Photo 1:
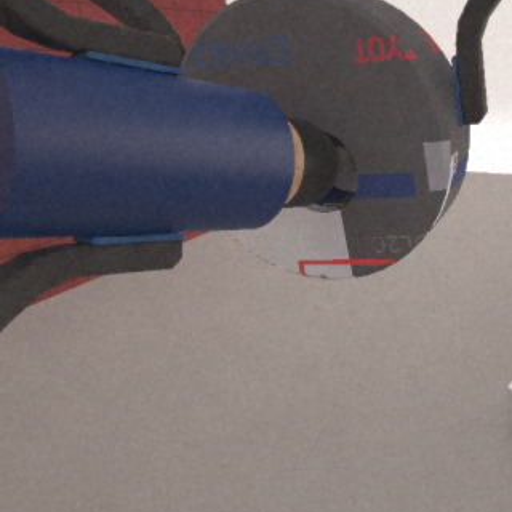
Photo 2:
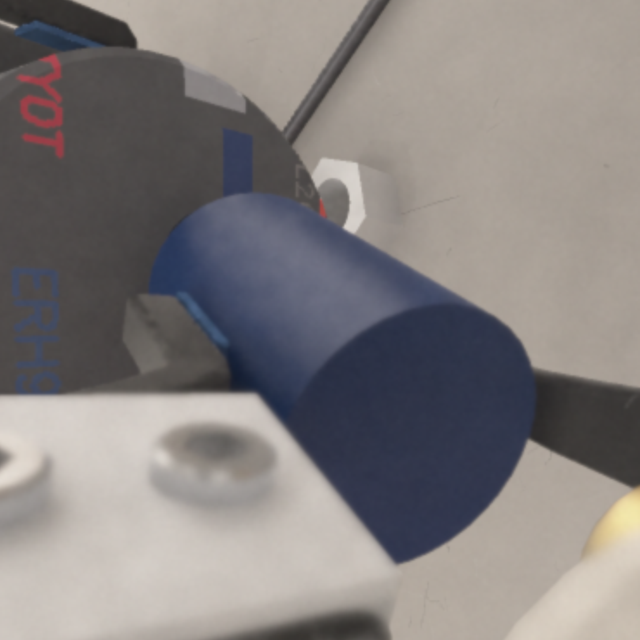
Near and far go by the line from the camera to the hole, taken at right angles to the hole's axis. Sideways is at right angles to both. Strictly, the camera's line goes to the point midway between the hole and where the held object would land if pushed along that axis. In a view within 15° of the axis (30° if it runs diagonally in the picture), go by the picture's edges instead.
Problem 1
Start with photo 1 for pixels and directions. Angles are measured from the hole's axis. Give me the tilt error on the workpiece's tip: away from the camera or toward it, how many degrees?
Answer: Toward the camera, 11°
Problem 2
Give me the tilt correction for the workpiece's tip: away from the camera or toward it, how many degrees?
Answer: Away from the camera, 11°
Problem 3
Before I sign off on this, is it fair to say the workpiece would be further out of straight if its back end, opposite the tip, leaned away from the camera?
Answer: Yes
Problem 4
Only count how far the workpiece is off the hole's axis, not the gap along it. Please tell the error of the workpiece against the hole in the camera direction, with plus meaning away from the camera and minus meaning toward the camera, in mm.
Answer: -3 mm
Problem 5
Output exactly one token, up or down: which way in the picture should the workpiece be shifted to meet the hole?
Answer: down
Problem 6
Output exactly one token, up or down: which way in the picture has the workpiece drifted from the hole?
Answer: up
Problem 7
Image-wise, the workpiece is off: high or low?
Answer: High
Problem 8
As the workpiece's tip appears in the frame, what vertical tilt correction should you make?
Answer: Tip tilted up
